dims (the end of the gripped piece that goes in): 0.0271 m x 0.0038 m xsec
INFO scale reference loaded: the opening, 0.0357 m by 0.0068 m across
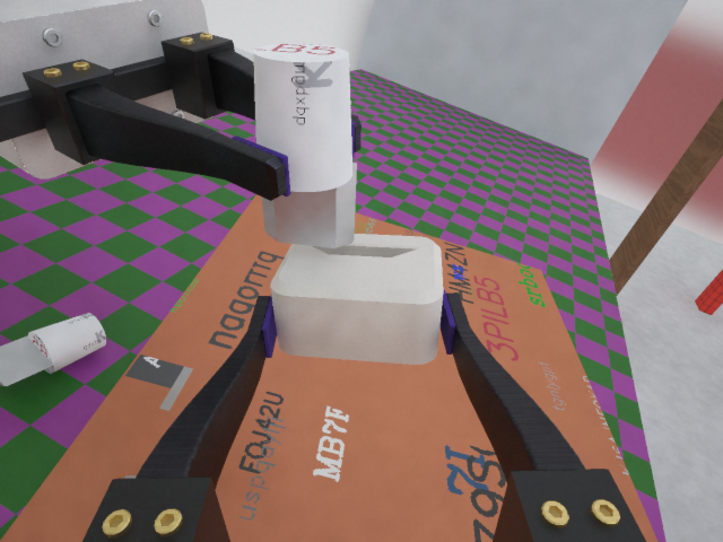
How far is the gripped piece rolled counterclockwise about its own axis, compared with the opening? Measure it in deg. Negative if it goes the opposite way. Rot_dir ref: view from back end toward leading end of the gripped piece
-1

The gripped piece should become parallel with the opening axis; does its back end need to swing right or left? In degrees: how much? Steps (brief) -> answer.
Leading end at (307, 242)
50 mm back along its center line: (301, 60)
If it were straight, that would be at (293, 56)
The difference has a component of 9.4 px right
At about 4.26 px/mm, that's 9.4 / 4.26 = 2.2 mm
Its back end leans asin(2.2 / 50) = 3° that way, so its leading end points left
Answer: 3° left

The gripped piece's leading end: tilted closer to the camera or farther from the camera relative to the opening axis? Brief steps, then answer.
Leading end at (307, 242)
50 mm back along its center line: (301, 60)
If it were straight, that would be at (293, 56)
The difference has a component of 2.4 px closer to the camera
At about 0.52 px/mm, that's 2.4 / 0.52 = 4.6 mm
Its back end leans asin(4.6 / 50) = 5° that way, so its leading end points farther from the camera
Answer: farther
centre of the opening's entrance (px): (360, 249)
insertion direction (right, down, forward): [0.01, 0.86, 0.51]
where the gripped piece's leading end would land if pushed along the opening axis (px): (308, 254)
